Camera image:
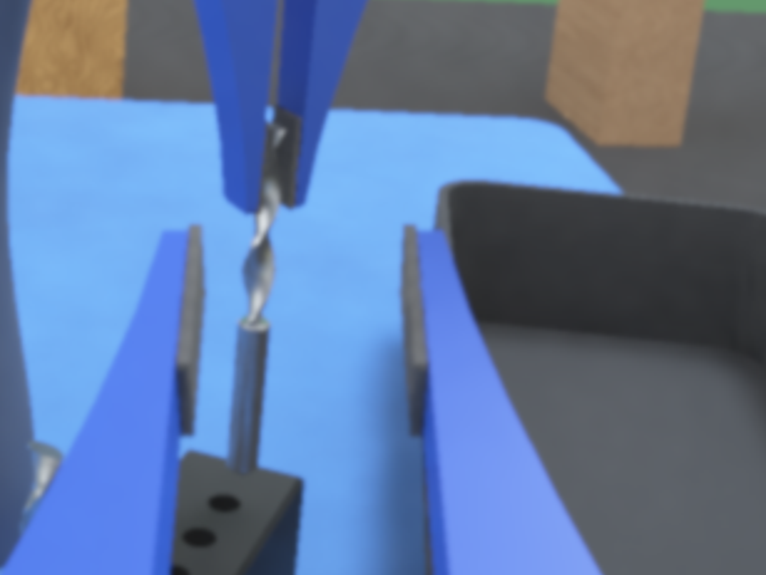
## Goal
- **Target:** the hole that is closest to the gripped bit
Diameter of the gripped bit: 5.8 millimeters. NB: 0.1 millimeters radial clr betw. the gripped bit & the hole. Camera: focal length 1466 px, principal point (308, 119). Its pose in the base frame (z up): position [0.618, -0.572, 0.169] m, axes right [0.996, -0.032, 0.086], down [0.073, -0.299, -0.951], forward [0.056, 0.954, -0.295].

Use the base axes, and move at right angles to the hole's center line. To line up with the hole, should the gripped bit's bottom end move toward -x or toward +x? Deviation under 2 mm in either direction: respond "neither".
-x
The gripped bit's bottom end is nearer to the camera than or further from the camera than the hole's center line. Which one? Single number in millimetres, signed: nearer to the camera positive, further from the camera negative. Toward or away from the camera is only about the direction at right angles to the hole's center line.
-1
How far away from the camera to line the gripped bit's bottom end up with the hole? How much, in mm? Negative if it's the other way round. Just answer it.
-1
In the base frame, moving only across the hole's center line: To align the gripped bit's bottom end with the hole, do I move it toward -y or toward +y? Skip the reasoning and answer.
-y
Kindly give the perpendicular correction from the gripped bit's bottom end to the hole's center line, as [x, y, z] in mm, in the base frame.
[-2.7, -1.4, 0.0]
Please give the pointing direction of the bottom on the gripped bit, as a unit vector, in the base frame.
[0.00, 0.00, -1.00]
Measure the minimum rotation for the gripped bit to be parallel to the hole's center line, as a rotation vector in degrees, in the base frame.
[0, 0, 0]
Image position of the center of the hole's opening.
(224, 503)
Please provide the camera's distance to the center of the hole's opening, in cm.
26.8 cm
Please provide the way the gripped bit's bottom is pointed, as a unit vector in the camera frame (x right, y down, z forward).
[-0.09, 0.95, 0.30]
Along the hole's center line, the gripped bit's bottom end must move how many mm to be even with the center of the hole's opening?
7 mm
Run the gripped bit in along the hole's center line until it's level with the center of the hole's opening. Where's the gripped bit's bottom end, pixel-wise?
(239, 499)
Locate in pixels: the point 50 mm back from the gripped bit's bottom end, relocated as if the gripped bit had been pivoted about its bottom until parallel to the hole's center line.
(264, 201)
